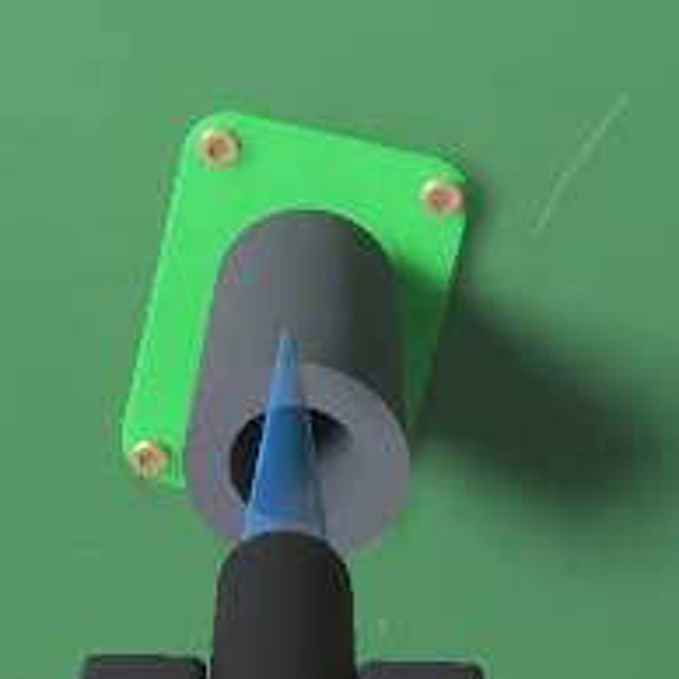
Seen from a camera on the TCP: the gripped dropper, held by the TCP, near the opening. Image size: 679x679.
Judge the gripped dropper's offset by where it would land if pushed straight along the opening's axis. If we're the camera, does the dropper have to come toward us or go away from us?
away from us

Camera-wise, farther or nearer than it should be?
Nearer

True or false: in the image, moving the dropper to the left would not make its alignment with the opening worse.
False

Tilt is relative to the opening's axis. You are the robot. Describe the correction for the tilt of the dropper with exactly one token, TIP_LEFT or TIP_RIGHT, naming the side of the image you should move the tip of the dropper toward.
TIP_RIGHT

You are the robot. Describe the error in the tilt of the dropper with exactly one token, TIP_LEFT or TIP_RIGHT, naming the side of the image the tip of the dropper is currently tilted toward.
TIP_LEFT
